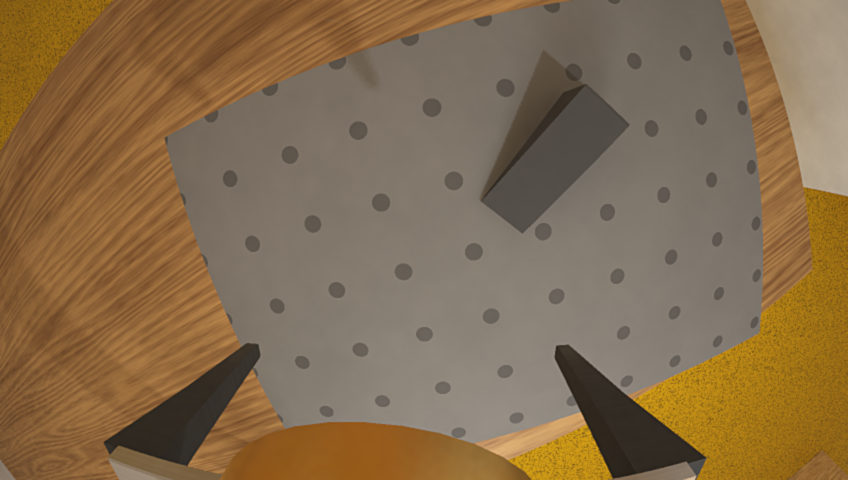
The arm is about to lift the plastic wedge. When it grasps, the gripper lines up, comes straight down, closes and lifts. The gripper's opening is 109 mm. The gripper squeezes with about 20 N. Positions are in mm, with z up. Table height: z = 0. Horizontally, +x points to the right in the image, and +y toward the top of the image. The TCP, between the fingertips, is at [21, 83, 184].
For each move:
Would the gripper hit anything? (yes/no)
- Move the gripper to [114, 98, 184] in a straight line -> no
